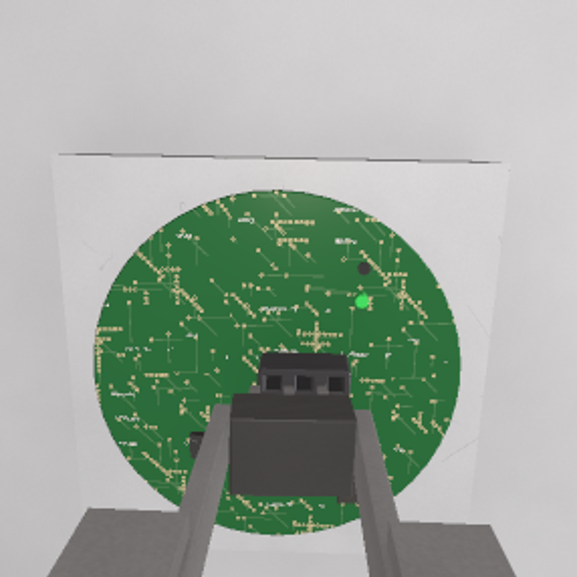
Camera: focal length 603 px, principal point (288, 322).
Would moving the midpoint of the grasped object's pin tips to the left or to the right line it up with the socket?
right
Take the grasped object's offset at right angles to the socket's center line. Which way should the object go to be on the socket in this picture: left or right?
right
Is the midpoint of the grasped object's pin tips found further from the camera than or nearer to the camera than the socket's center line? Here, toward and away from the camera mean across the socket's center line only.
nearer
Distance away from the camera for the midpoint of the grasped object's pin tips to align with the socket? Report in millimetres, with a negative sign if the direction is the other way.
2.3
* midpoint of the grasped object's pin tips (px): (288, 406)
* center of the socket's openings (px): (303, 398)
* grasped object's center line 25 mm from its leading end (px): (292, 458)
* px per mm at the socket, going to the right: 3.9
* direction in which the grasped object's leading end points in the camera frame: [-0.03, -0.28, 0.96]
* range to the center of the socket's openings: 15.6 cm
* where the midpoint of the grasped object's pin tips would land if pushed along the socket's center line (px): (288, 390)
